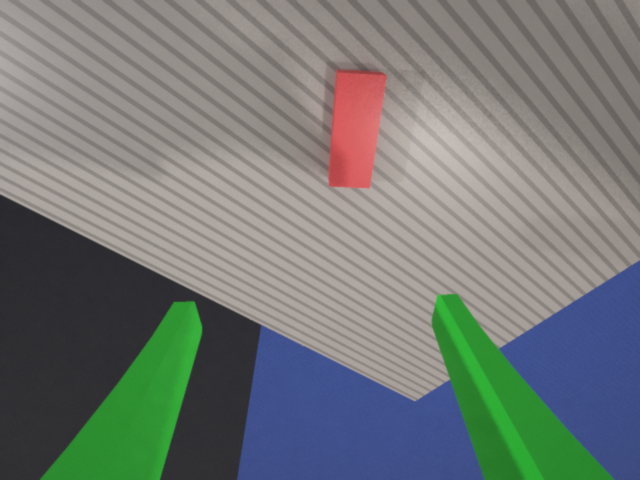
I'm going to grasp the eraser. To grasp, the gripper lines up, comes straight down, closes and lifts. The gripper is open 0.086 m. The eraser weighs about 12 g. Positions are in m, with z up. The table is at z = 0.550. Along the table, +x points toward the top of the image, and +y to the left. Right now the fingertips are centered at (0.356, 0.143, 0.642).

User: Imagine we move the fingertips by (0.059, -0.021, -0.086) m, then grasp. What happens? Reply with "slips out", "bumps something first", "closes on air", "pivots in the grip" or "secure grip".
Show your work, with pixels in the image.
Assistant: Open fingertips: (267, 96) and (445, 92)
Their height above the table: 0.006 m
Way in: clear.
The fingers overlap it by 0.006 m from their tips.
Width at the pads: 0.022 m
Once gripped, the pads press on it head-on.
Weight: about 12 g
Center of mass: (354, 132), 0.018 m horizontally from the middle of where it's gripped
The pads can hold that.
Answer: secure grip
